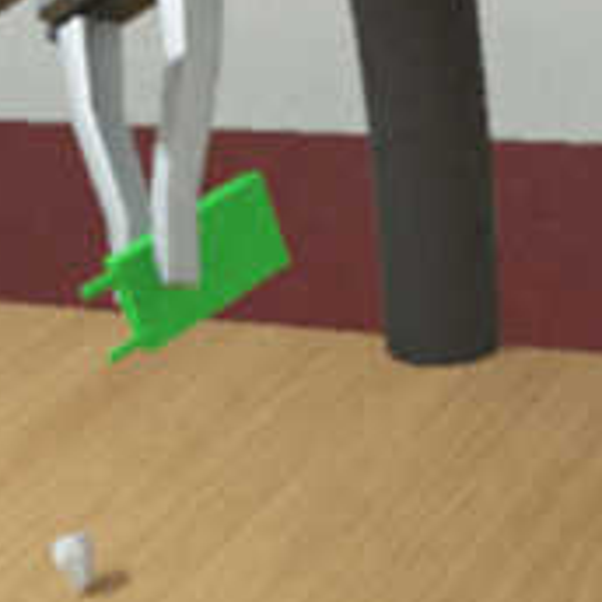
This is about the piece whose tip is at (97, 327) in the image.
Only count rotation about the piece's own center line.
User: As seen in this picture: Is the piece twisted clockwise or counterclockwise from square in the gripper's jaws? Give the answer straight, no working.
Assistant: Clockwise
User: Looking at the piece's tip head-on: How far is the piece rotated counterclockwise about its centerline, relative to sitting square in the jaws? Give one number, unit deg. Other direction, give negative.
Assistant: -16.4
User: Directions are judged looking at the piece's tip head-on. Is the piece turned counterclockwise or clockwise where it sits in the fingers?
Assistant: Clockwise
